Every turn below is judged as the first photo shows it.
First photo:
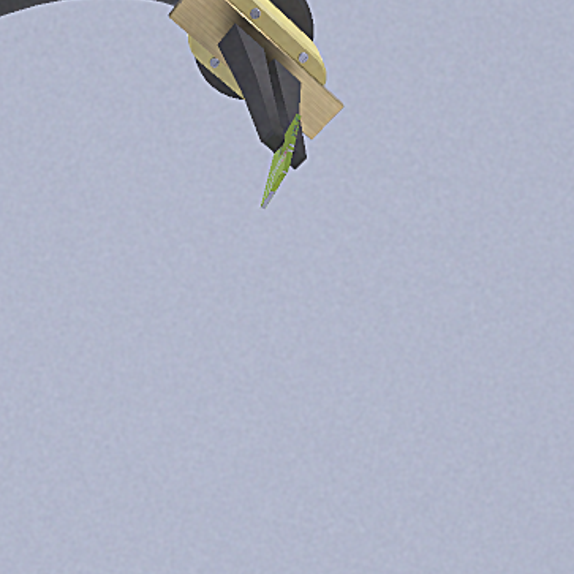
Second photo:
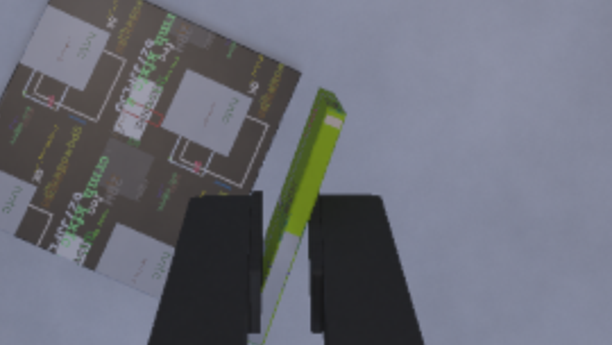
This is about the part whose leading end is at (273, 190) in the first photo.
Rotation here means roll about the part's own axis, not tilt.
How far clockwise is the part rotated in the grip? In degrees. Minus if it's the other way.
-21
